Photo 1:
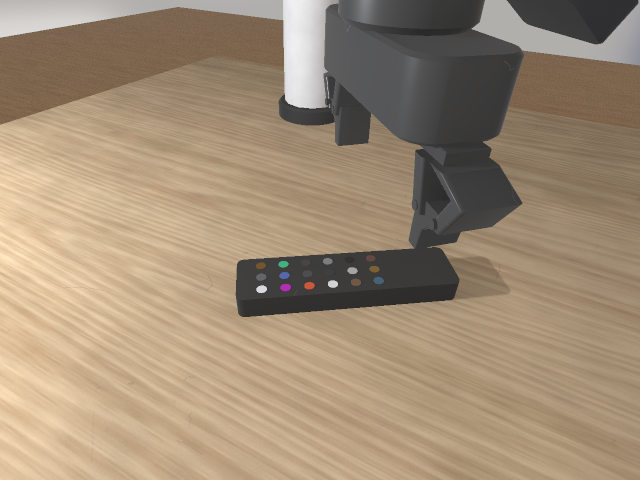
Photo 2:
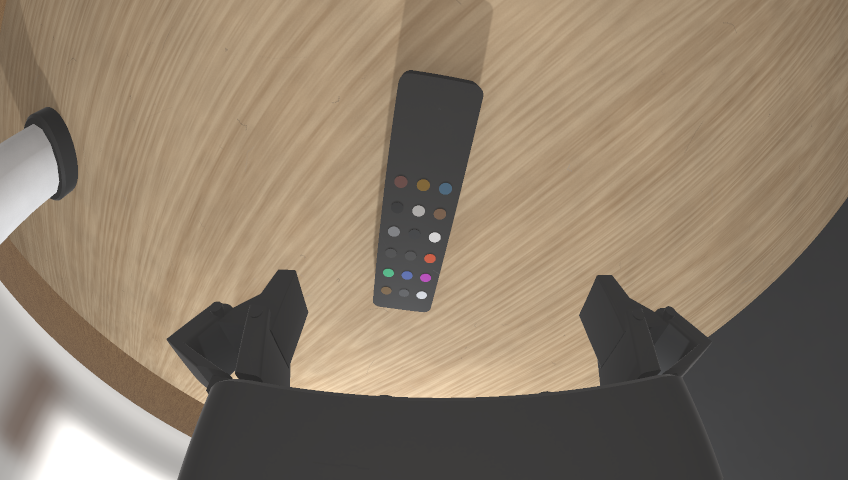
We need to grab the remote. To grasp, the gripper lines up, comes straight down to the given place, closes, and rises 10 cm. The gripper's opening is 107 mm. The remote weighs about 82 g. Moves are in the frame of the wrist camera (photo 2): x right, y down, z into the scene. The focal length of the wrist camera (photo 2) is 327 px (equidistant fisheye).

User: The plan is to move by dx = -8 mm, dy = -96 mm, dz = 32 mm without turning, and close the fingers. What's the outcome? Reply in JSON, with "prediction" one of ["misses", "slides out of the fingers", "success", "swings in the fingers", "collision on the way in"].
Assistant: {"prediction": "success"}

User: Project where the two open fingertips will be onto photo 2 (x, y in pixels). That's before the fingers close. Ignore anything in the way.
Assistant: (319, 85) and (533, 90)

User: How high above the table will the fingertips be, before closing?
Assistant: 11 mm

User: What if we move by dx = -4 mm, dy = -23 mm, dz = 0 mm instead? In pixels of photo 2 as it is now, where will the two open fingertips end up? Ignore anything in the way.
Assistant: (292, 230) and (580, 236)
